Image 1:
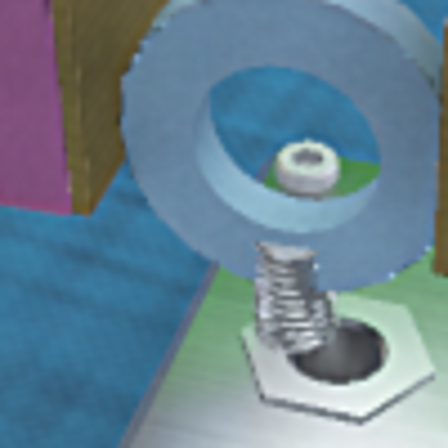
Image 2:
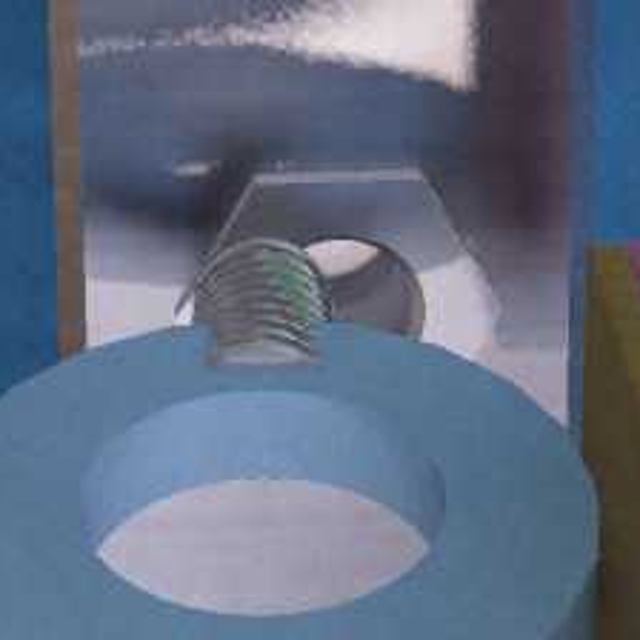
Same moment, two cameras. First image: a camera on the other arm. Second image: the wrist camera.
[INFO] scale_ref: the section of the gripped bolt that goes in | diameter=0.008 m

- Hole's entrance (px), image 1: (336, 349)
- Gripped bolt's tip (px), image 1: (295, 329)
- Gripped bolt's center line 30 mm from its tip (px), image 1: (292, 51)
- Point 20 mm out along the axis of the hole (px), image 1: (348, 173)
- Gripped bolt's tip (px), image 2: (263, 298)
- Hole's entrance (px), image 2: (340, 314)
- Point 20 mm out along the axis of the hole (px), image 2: (375, 535)
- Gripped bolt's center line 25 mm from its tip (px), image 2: (263, 588)
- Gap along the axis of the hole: 0.3 mm
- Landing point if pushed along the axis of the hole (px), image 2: (262, 296)
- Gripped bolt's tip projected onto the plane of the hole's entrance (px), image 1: (295, 331)
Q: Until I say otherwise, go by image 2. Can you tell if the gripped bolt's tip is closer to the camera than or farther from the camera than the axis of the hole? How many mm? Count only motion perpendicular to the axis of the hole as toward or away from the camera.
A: Closer, 1.7 mm
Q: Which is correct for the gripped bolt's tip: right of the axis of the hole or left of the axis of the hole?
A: Left
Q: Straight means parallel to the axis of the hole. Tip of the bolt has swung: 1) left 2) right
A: 2
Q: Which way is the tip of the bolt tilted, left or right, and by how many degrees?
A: Right, 3 degrees
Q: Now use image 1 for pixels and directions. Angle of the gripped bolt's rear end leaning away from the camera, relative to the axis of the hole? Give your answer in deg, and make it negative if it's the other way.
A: 1
